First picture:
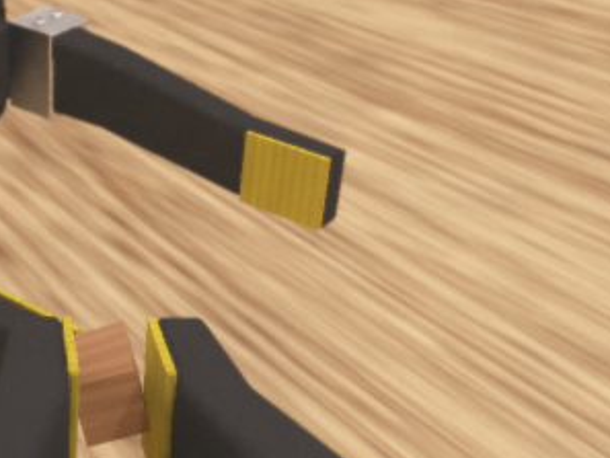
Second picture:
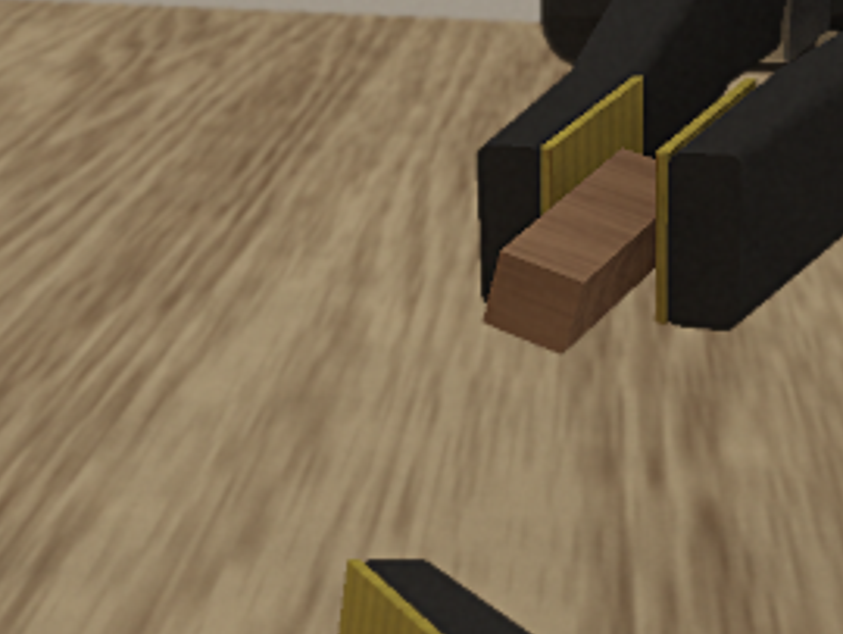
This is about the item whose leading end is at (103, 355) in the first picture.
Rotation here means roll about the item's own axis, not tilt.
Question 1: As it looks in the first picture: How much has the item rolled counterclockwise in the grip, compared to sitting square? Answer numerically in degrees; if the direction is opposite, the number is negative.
17

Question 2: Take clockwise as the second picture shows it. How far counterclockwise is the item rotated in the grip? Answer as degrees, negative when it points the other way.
-17

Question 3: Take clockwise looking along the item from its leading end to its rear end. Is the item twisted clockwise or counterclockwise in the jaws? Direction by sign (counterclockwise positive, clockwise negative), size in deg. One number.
-17
